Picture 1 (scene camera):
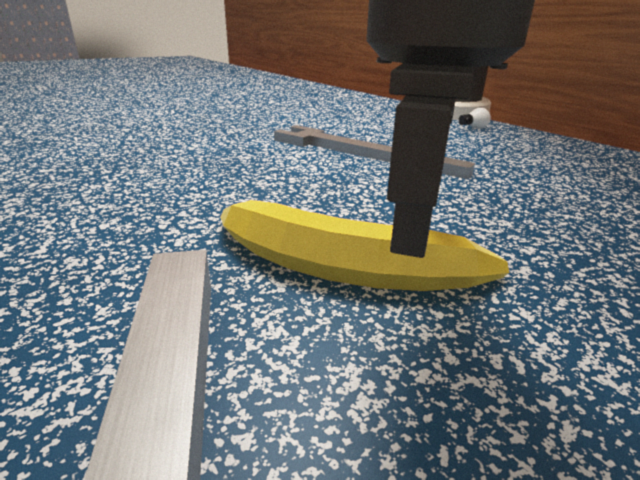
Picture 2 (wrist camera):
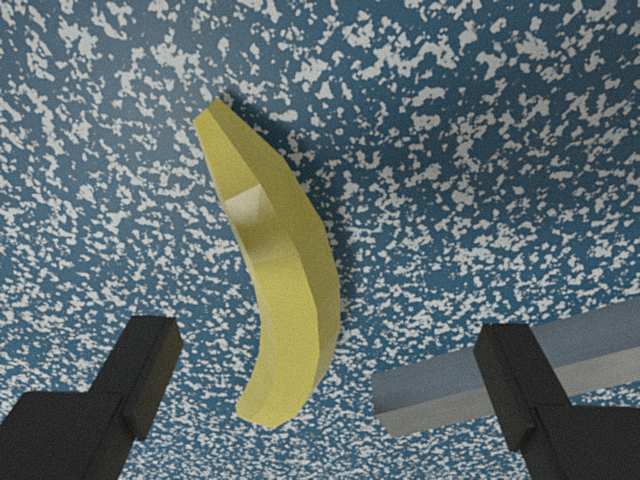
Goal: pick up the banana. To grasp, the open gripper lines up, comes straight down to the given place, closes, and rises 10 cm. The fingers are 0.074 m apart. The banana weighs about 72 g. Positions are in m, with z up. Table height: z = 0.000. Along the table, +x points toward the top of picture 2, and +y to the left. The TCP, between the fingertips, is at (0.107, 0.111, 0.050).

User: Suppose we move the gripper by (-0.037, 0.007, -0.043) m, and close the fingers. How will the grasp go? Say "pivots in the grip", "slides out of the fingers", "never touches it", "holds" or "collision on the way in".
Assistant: holds
